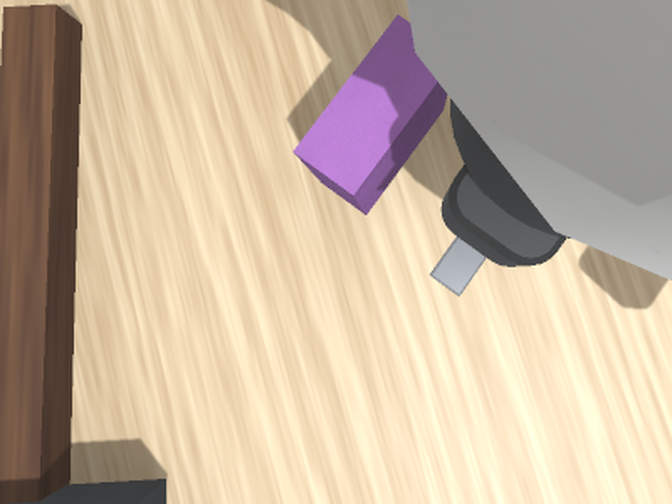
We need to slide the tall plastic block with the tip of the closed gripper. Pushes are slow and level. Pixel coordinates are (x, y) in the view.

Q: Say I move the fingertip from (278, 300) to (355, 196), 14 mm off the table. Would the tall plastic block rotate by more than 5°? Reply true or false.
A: false
